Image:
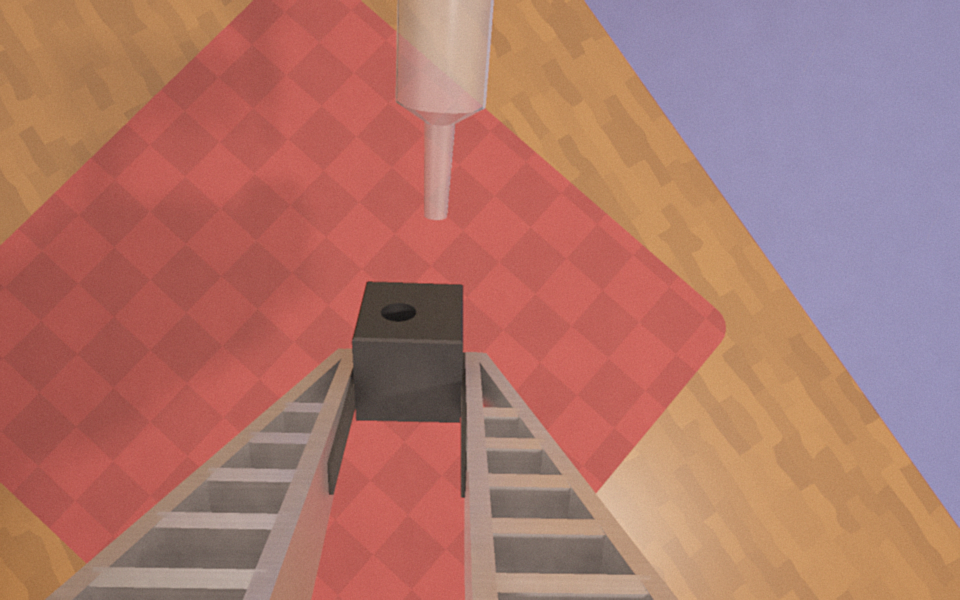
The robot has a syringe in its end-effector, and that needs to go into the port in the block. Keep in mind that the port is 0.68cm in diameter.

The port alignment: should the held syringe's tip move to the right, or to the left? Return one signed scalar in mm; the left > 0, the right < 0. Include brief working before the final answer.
Tip at (435,215), port at (398,312)
Gap along the axis ≈ 21.2 mm
Pushed straight in, it lands at (433,320)
Its miss has a component of 34.8 px to the right
Scale that way ≈ 5.34 px/mm
Offset = 34.8 / 5.34 = 6.5 mm
Final answer: 6.5
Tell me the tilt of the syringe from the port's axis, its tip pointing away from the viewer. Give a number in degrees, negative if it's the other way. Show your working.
If it were straight, the syringe would be seen about 66° from end-on
It's seen about 70° from end-on
Its rear end leans 70 - 66 = 4° away from the viewer, so its tip points toward the viewer
Final answer: -4
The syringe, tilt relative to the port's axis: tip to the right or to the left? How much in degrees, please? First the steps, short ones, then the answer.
Tip at (435,215)
30 mm back along its center line: (444,28)
If it were straight, that would be at (438,30)
The difference has a component of 5.9 px to the right
At about 6.67 px/mm, that's 5.9 / 6.67 = 0.9 mm
Its rear end leans asin(0.9 / 30) = 2° that way, so its tip points to the left
Final answer: Left, 2 degrees
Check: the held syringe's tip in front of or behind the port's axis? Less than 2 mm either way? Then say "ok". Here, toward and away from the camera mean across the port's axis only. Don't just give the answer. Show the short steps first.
Tip at (435,215), port at (398,312)
Gap along the axis ≈ 21.2 mm
Pushed straight in, it lands at (433,320)
Its miss has a component of 8.4 px toward the viewer
Scale that way ≈ 2.82 px/mm
Offset = 8.4 / 2.82 = 3.0 mm
Final answer: In front
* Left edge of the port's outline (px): (380,312)
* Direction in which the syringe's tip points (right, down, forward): [-0.07, 0.89, 0.45]
